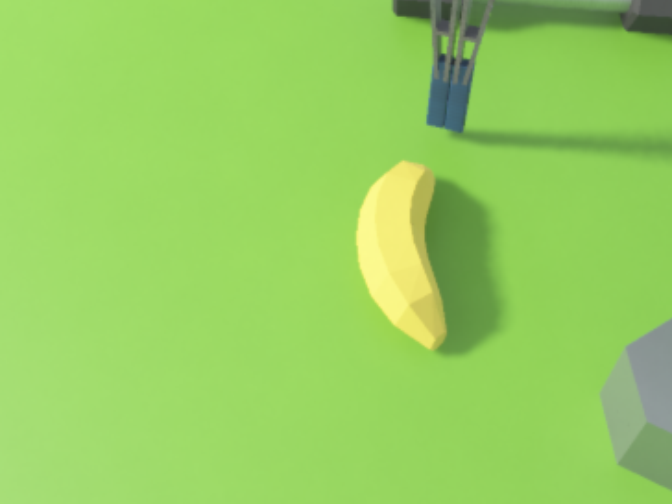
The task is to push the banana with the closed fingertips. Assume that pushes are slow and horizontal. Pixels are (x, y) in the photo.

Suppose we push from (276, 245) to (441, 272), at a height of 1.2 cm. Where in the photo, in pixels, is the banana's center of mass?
(399, 239)

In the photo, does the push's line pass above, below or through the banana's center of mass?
Below it

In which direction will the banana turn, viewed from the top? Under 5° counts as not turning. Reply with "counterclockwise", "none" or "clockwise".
counterclockwise
